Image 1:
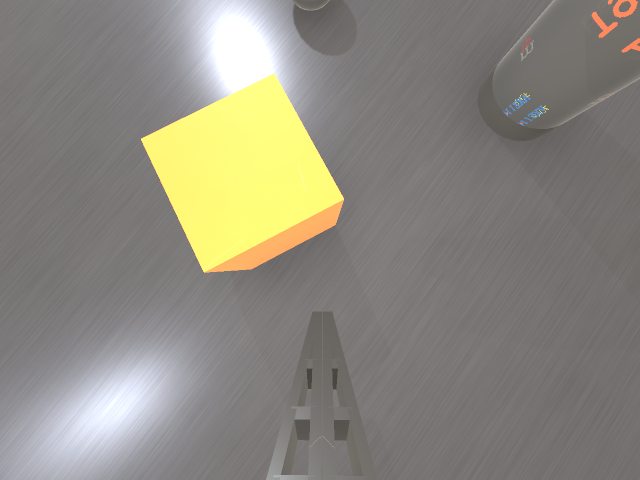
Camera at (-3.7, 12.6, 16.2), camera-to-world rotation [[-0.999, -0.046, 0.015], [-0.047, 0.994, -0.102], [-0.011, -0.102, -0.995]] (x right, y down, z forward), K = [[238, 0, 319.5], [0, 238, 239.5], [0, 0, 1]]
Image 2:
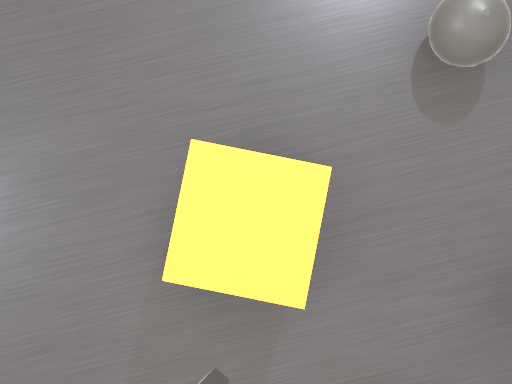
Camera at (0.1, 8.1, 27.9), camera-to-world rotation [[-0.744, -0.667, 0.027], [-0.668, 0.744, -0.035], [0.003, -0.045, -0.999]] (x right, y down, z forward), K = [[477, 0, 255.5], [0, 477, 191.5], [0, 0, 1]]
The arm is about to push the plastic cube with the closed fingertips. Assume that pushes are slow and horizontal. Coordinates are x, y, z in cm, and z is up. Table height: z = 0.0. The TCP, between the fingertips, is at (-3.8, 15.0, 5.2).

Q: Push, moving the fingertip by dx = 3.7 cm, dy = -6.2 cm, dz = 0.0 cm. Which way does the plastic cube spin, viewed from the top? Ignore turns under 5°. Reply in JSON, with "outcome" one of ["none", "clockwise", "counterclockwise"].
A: {"outcome": "none"}
